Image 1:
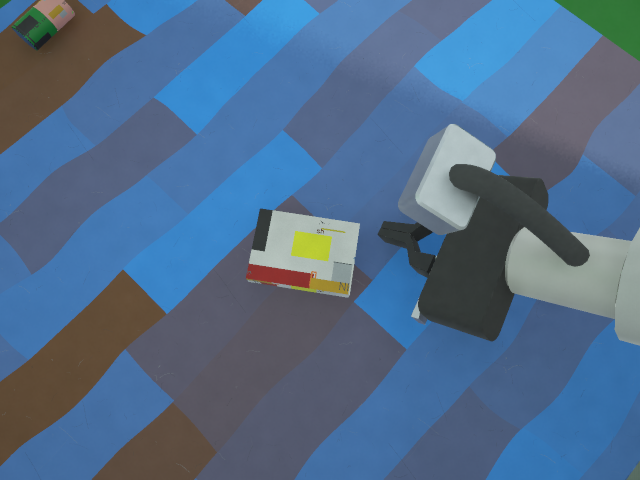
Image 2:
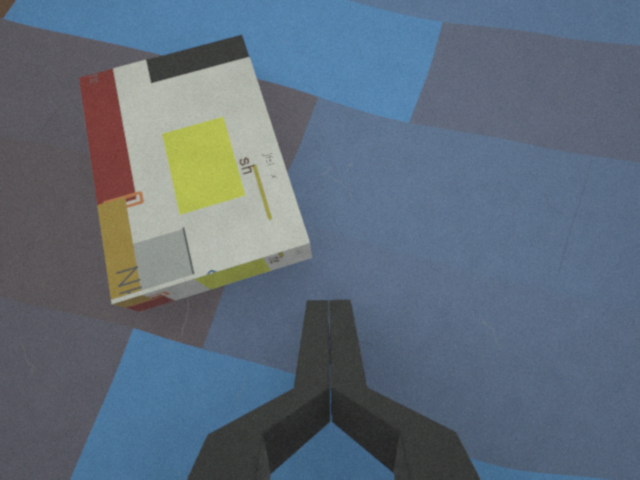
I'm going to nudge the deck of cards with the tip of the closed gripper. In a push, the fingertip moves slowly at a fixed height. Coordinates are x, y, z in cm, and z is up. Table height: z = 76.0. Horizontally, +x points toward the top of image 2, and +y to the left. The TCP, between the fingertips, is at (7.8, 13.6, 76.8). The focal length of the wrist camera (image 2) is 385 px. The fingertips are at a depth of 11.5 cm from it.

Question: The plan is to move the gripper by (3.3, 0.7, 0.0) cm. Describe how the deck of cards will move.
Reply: It slides, and turns counterclockwise by about 10° (seen from above).

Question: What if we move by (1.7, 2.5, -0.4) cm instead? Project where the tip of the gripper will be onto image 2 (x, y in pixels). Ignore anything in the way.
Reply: (252, 265)

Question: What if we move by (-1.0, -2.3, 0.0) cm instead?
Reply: (407, 353)
